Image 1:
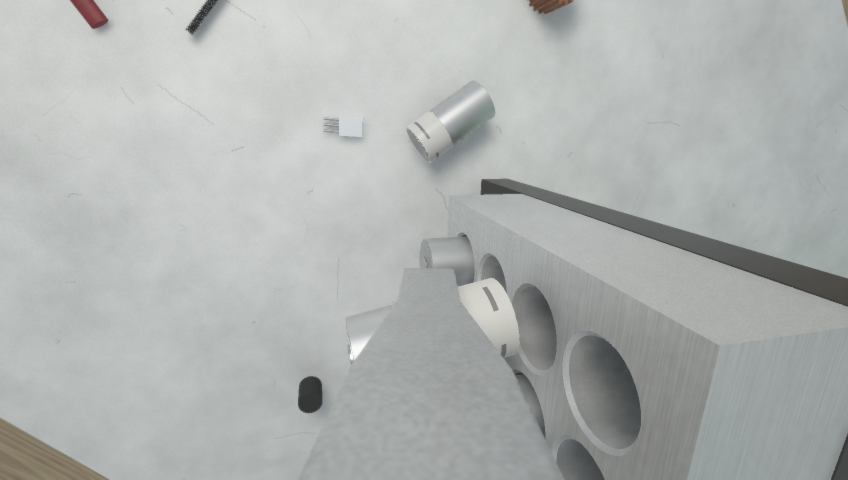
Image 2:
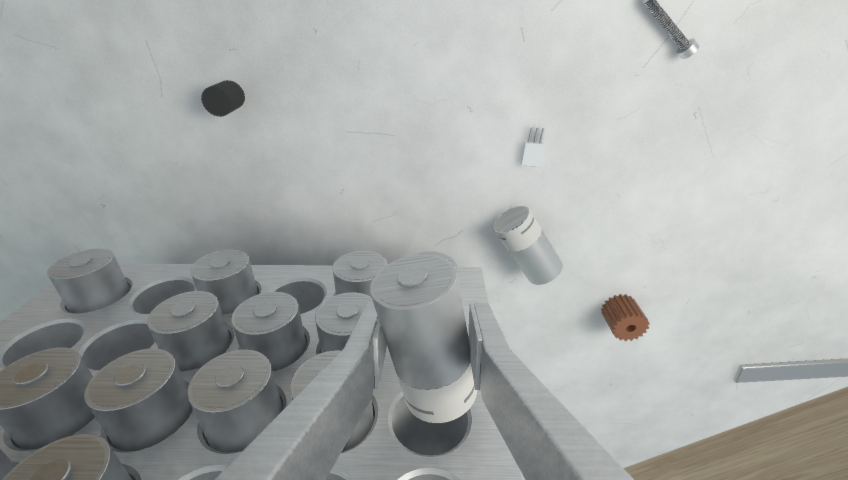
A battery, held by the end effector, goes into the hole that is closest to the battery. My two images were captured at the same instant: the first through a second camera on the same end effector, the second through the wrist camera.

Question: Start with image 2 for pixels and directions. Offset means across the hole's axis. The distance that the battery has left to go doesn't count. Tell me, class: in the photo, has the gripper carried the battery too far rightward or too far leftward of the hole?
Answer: It has carried it too far rightward.

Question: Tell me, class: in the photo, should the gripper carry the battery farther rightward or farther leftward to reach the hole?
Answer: It should carry it farther leftward.

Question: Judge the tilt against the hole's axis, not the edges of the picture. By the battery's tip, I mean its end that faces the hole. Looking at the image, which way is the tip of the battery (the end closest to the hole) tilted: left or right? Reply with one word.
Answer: right

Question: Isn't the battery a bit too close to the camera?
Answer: No

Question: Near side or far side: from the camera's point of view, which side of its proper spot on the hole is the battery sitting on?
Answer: Far side
